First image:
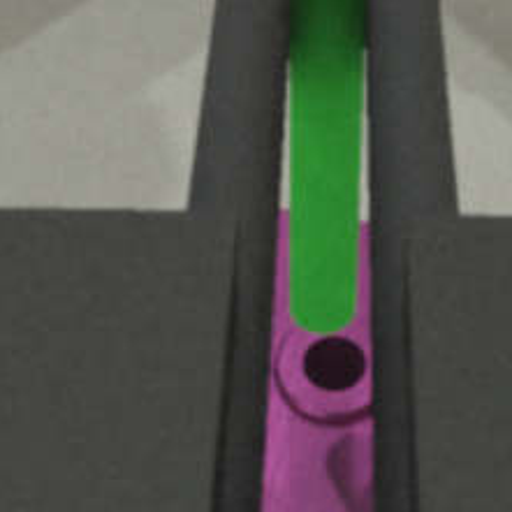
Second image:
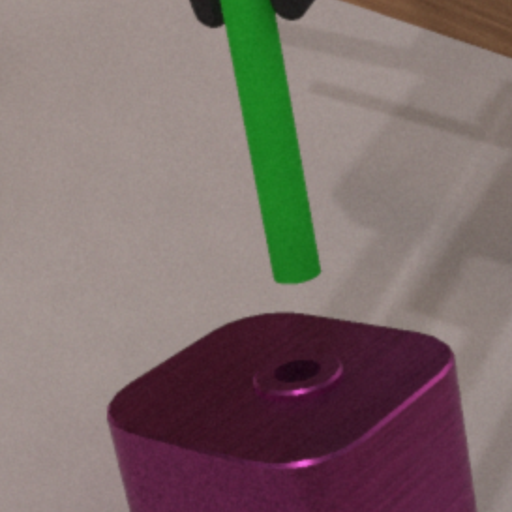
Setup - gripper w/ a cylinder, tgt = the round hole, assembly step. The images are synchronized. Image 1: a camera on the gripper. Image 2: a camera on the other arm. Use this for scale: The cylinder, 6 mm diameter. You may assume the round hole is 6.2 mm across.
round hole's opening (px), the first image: (334, 363)
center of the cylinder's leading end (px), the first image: (322, 306)
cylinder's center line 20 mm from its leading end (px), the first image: (325, 160)
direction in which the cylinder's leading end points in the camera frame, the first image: [-0.02, 0.78, 0.63]
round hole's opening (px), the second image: (297, 370)
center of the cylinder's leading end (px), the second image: (297, 274)
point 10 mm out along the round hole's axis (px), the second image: (283, 298)
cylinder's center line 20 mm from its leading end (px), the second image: (268, 120)
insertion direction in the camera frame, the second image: [0.19, 0.93, 0.31]
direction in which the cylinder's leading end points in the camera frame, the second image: [0.19, 0.93, 0.31]
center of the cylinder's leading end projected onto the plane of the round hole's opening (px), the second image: (313, 362)
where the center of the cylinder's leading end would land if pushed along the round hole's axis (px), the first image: (321, 384)
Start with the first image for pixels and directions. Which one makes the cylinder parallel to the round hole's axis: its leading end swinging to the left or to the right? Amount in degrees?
0°
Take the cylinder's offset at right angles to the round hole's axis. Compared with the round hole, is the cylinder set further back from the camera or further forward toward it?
Further forward
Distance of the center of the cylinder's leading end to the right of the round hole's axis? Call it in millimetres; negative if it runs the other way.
-1.2
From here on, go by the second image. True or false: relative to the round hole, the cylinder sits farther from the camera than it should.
True
